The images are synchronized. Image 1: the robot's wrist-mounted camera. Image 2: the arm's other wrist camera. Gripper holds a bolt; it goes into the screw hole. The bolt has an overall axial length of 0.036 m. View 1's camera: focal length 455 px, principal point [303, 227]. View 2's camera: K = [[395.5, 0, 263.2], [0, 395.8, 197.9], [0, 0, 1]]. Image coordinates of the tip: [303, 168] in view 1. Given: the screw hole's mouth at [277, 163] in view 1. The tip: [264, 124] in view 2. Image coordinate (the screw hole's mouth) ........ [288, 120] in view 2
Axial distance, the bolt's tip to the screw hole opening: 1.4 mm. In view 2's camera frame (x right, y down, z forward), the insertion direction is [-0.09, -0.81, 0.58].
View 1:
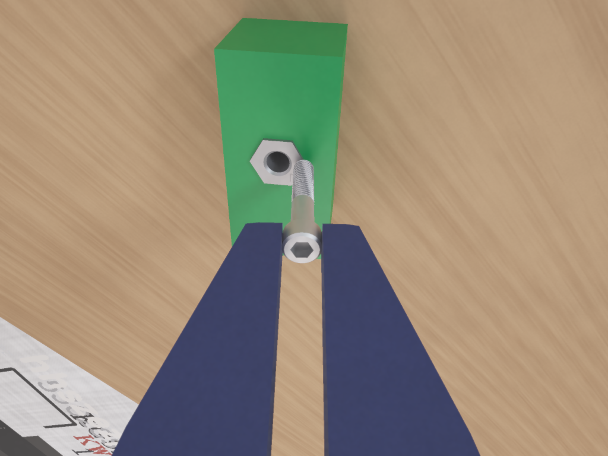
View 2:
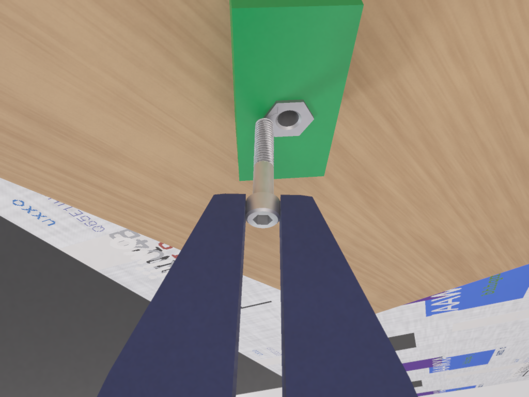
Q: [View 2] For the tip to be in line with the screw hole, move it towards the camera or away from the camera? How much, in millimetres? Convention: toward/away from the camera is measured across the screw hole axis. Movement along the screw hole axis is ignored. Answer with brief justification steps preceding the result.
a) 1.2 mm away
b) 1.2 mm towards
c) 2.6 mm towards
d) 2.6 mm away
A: View 2: tip at [264, 124], screw hole at [288, 120]
View 1: tip at [303, 168], screw hole at [277, 163]
Let g be the gap along the axis, d the offset away from view 2's camera, and s the offset to the right in view 2
s ≈ -7.7 mm
In view 2 it looks -0.2 mm out along the axis: 0.69 g + 0.72 d + 0.03 s = -0.2
In view 1 it looks -1.2 mm out along the axis: 0.52 g - 0.77 d + 0.37 s = -1.2
Solving: g = 1.3 mm, d = -1.2 mm
Answer: a
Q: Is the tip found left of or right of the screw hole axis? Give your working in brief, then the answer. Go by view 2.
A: Tip at [264, 124], screw hole at [288, 120]
Gap along the axis ≈ 1.4 mm
Pushed straight in, it lands at [264, 121]
Its miss has a component of 24.2 px left
Scale that way ≈ 3.13 px/mm
Offset = 24.2 / 3.13 = 7.7 mm
Answer: left
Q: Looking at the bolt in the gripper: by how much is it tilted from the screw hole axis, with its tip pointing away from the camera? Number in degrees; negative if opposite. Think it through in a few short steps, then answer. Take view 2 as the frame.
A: Tip at [264, 124]
30 mm back along its center line: [263, 201]
If it were straight, that would be at [274, 201]
The difference has a component of 1.7 px towards the camera
At about 2.11 px/mm, that's 1.7 / 2.11 = 0.8 mm
Its back end leans asin(0.8 / 30) = 2° that way, so its tip points away from the camera
Answer: +2
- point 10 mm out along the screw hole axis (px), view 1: [271, 181]
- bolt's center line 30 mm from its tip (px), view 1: [302, 233]
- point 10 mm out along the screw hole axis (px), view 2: [292, 142]
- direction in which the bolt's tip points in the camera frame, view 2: [0.02, -0.81, 0.59]
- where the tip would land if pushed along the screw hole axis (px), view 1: [304, 165]
